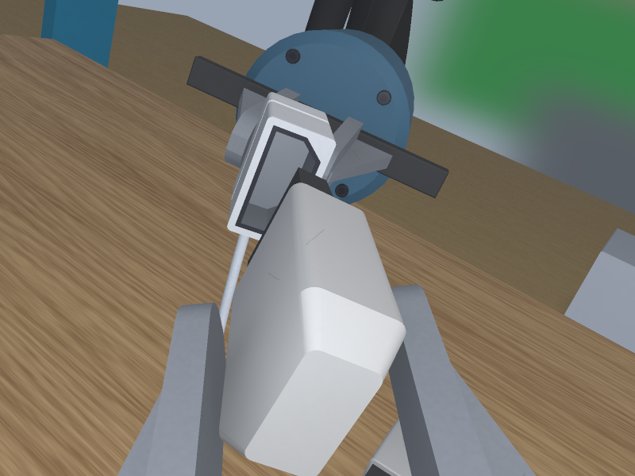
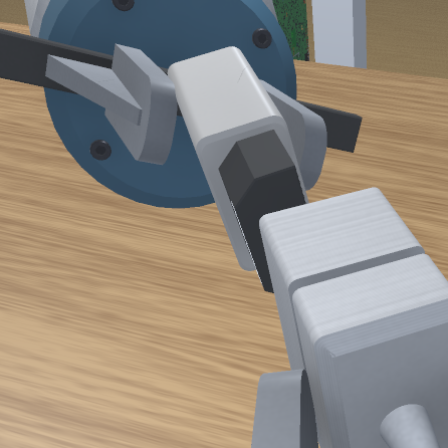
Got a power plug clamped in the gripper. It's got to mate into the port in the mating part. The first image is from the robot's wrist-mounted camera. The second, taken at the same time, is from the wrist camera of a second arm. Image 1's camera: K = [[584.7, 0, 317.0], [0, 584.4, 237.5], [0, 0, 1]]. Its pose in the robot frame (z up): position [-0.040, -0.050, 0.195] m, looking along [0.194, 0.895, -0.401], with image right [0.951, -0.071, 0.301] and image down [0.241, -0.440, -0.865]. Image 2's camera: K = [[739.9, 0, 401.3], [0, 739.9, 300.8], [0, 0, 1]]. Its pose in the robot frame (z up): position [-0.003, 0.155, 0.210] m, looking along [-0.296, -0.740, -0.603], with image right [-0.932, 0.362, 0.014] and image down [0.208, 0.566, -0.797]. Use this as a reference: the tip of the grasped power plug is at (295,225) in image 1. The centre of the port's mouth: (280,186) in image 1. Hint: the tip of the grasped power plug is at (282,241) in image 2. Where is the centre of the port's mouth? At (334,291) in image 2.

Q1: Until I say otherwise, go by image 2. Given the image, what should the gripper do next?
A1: Roll the power plug 6° counterclockwise, as seen from its back end. Move the power plug 3.4 mm right. Then guide it straight in.

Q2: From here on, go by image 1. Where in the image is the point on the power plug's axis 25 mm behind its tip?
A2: (300,288)

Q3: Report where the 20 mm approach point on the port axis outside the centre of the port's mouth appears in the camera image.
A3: (281,223)

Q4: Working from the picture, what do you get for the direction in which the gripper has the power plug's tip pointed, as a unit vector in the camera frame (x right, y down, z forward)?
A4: [-0.07, -0.44, 0.90]

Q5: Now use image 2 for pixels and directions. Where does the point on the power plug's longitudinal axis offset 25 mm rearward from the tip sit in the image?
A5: (248,170)

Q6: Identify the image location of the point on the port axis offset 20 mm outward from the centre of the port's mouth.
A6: (296,220)

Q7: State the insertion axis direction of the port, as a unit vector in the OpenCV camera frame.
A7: [0.36, 0.57, -0.74]

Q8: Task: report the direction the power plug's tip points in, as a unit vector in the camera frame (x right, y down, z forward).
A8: [0.36, 0.57, -0.74]

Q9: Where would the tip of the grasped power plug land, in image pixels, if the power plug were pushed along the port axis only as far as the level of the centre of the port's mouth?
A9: (312,302)

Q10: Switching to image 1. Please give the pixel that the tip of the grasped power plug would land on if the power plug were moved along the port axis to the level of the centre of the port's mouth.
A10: (292,195)

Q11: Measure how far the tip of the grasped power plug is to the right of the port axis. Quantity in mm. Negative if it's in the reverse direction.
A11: 2.6

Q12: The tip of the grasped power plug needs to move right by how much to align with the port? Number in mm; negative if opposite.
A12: -2.6
